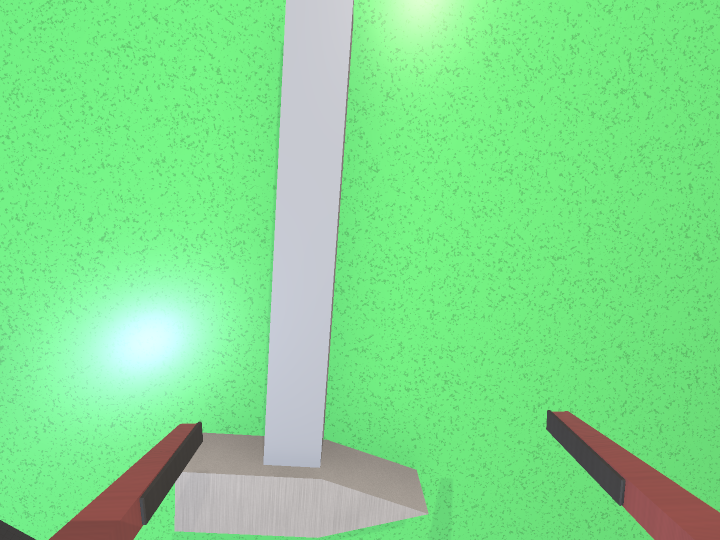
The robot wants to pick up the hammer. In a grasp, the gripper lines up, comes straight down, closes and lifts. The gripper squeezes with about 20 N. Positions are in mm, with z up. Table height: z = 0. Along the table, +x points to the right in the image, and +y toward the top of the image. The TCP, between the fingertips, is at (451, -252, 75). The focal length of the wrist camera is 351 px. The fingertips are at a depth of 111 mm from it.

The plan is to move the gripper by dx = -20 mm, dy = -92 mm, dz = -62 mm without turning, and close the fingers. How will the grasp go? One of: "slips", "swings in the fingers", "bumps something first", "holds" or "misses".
misses

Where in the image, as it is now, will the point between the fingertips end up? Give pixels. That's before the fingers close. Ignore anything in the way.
(329, 523)

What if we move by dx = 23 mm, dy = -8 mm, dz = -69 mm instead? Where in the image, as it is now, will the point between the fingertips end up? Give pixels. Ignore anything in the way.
(411, 363)

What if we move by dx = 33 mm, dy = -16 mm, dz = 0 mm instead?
(477, 470)

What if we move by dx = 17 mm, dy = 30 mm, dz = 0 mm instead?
(432, 334)

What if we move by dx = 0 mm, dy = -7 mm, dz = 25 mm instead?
(384, 507)

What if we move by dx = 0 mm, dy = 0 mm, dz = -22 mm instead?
(372, 392)

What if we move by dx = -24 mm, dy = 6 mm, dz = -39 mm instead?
(312, 360)

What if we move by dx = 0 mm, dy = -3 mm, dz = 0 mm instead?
(376, 432)
